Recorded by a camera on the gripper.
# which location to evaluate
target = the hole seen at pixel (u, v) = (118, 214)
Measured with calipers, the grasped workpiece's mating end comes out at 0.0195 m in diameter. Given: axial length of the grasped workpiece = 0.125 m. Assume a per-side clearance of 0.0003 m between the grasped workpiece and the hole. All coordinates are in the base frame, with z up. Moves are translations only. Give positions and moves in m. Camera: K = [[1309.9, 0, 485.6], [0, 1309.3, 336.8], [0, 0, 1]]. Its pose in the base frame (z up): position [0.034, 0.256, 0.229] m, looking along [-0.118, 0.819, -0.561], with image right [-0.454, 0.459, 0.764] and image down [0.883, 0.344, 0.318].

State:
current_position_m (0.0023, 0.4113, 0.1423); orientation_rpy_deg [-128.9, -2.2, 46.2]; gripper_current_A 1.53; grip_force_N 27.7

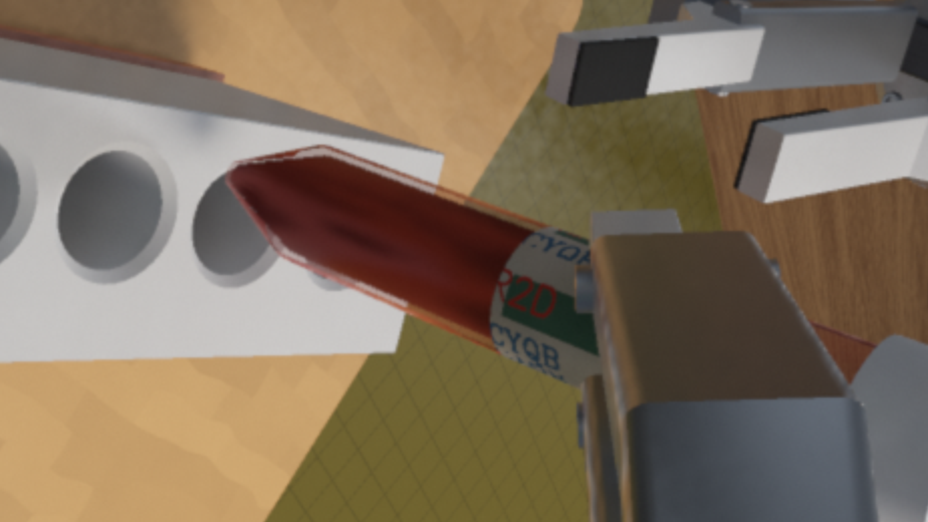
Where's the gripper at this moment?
(0.0023, 0.4113, 0.1423)
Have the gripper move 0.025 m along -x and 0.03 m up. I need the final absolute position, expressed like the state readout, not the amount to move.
(-0.0227, 0.4113, 0.1723)
